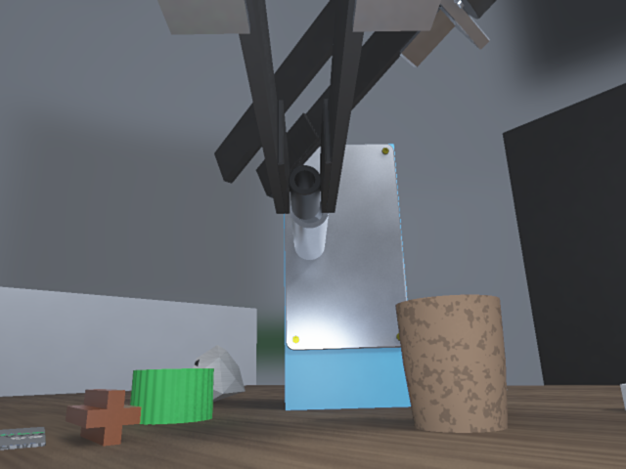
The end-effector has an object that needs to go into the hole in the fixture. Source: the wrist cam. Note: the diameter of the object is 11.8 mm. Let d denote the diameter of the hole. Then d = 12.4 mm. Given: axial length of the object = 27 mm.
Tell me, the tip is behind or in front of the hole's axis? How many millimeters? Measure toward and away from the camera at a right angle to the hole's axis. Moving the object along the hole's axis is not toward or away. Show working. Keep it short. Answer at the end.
Tip at (305, 206), hole at (309, 209)
Gap along the axis ≈ 11.4 mm
Pushed straight in, it lands at (305, 215)
Its miss has a component of 5.4 px toward the viewer
Scale that way ≈ 2.13 px/mm
Offset = 5.4 / 2.13 = 2.5 mm
Answer: 2.5 mm in front
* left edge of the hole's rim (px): (295, 210)
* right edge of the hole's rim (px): (323, 209)
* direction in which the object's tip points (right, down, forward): [-0.01, 0.29, 0.96]
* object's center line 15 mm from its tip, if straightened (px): (305, 192)
